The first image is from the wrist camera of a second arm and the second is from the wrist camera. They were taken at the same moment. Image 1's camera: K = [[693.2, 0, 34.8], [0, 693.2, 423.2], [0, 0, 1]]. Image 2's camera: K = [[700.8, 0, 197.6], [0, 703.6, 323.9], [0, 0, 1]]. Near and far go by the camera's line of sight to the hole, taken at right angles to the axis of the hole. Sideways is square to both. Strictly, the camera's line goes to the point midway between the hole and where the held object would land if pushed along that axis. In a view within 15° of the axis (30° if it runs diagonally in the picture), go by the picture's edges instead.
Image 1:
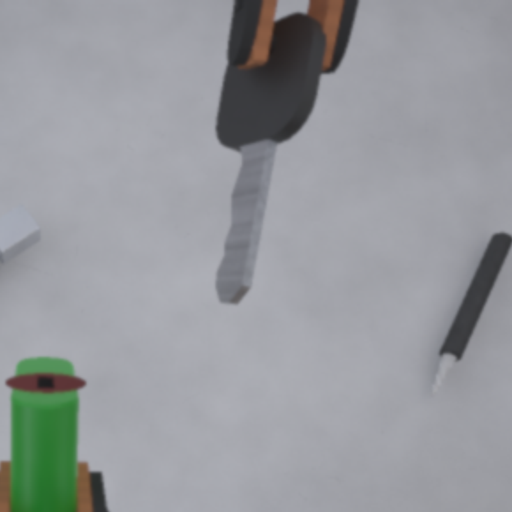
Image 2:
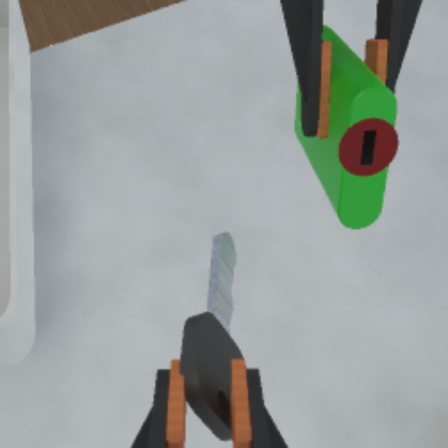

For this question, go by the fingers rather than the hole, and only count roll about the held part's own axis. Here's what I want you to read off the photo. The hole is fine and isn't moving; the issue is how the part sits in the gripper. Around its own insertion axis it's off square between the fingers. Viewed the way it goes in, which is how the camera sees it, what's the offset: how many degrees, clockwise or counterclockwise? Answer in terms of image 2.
28 degrees counterclockwise
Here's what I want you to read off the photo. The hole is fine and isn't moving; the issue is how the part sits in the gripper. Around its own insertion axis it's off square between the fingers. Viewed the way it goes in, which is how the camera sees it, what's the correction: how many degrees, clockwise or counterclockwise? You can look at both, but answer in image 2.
28 degrees clockwise
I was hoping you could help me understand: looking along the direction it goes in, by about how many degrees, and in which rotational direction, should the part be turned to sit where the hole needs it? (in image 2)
28° clockwise
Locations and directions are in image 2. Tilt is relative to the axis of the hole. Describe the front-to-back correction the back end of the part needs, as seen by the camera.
Leaning toward the camera
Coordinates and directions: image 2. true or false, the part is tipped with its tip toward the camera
true
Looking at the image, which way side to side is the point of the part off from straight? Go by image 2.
Right
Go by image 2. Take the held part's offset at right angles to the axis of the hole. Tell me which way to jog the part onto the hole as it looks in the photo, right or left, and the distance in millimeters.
Right, 35 millimeters
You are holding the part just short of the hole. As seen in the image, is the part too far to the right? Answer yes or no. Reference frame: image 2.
No
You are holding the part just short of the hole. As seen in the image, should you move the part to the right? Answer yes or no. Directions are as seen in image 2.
Yes
